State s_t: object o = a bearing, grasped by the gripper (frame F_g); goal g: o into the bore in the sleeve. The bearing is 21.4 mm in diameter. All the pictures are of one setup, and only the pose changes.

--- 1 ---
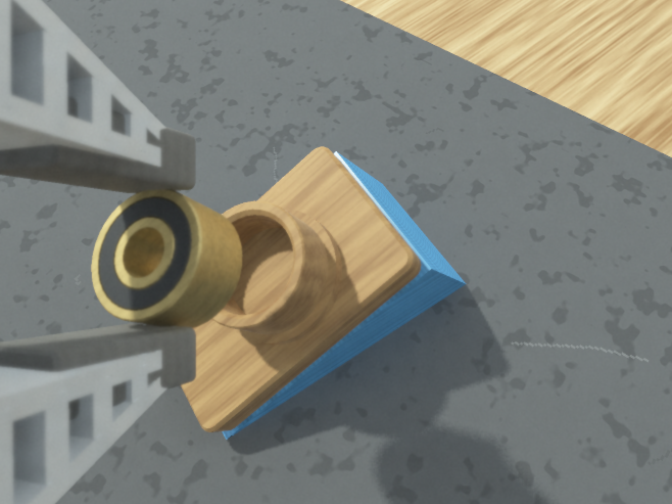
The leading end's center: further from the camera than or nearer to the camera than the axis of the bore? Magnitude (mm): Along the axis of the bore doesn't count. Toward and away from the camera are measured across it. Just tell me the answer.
5.4 mm nearer
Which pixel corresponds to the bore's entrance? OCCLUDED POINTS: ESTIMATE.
[245, 262]
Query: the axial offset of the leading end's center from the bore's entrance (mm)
21.3

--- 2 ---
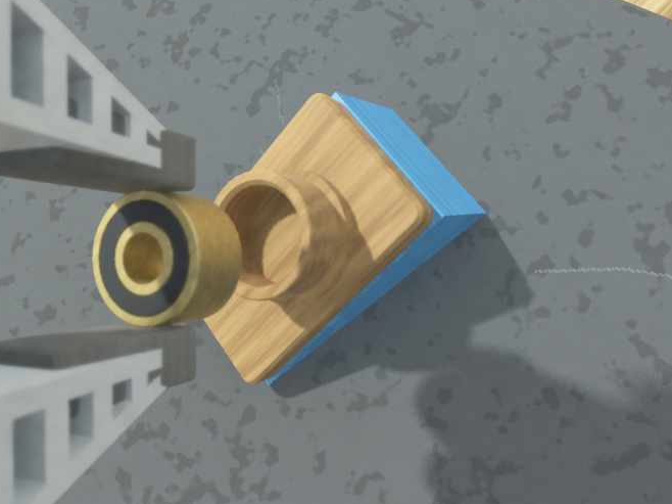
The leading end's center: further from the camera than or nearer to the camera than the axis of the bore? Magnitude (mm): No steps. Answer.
4.1 mm nearer
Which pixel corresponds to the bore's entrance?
[255, 235]
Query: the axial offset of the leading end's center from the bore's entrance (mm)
23.1

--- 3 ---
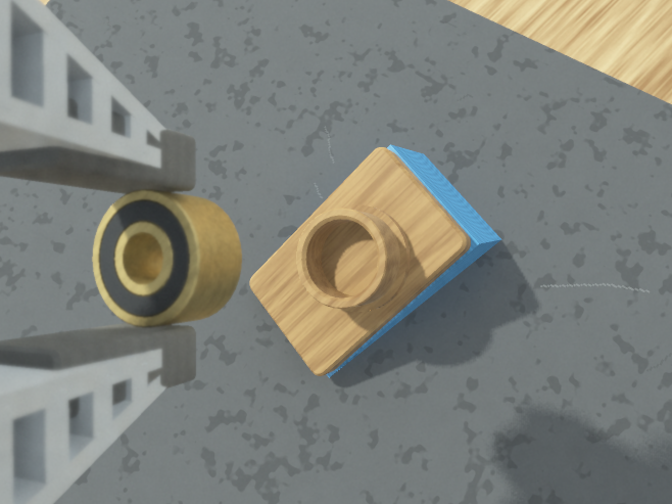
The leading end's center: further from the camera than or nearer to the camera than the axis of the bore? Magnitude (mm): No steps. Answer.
0.0 mm
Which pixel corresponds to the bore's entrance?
[339, 258]
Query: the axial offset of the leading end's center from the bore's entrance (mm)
60.3

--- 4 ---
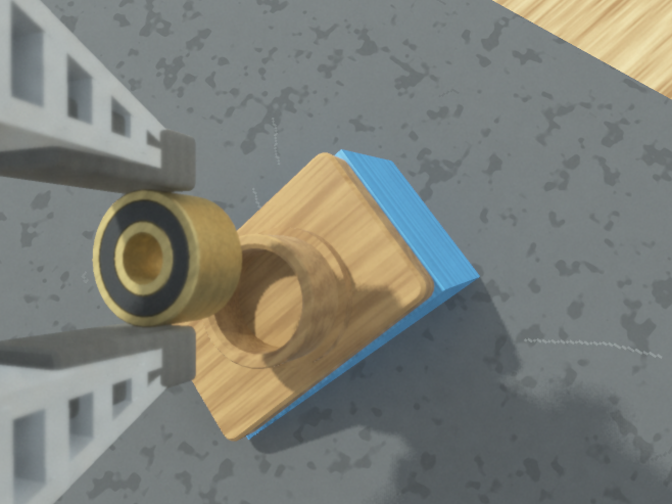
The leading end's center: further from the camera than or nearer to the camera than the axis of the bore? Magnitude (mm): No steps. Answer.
1.2 mm nearer
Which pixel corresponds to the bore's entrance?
[253, 301]
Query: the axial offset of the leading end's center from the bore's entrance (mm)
19.5
